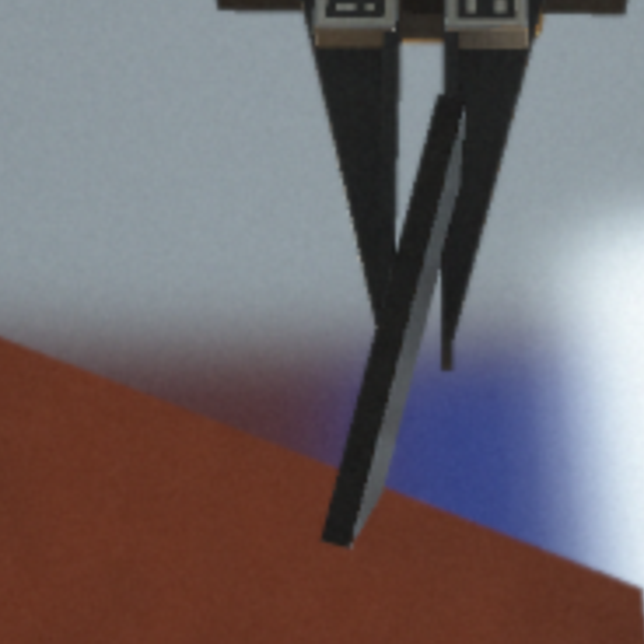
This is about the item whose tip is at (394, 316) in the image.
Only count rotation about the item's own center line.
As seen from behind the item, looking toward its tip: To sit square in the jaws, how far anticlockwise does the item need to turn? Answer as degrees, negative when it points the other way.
-14.1
